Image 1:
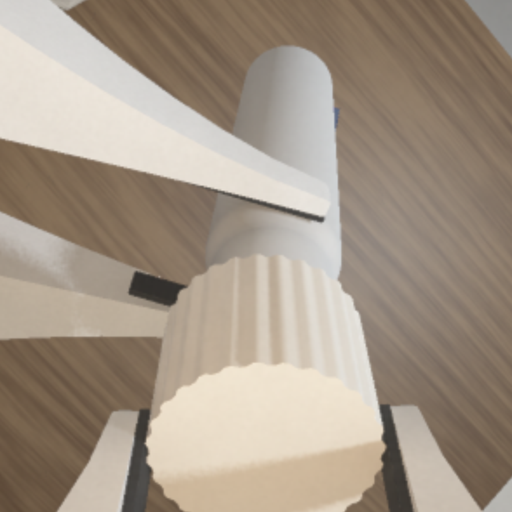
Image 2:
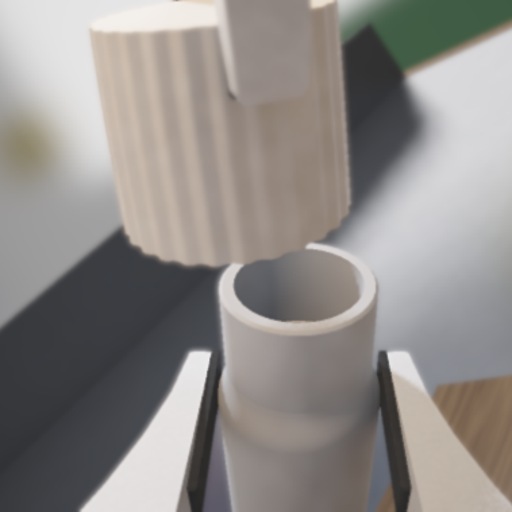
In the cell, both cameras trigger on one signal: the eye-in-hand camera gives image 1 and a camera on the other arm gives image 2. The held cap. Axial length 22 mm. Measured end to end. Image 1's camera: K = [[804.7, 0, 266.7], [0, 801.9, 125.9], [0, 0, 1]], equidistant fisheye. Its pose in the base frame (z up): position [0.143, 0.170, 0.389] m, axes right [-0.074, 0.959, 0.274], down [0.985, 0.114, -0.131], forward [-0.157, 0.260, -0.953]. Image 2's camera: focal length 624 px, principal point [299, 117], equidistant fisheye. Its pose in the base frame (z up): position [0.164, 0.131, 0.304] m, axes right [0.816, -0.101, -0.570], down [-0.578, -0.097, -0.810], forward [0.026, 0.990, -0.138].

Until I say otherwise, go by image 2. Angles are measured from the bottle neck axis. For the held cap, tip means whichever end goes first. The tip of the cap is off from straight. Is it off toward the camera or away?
toward
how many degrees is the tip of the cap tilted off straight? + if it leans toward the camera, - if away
+3°
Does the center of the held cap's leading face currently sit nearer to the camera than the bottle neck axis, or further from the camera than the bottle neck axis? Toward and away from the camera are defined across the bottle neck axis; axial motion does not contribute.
Nearer
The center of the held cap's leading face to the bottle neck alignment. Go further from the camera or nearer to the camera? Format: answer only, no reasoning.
Further
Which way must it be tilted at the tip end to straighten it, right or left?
left
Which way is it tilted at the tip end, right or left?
right
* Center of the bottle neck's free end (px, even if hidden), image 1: [266, 329]
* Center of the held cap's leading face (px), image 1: [263, 339]
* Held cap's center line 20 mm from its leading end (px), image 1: [265, 442]
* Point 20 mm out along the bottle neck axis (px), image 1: [258, 424]
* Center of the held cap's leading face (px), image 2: [236, 207]
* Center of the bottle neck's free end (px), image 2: [298, 282]
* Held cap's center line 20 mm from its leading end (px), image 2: [214, 29]
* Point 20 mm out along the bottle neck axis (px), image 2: [298, 130]
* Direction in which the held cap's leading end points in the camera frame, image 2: [0.08, 0.95, 0.30]
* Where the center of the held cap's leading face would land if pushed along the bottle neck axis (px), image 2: [241, 291]
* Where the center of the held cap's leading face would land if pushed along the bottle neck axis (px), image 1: [268, 289]
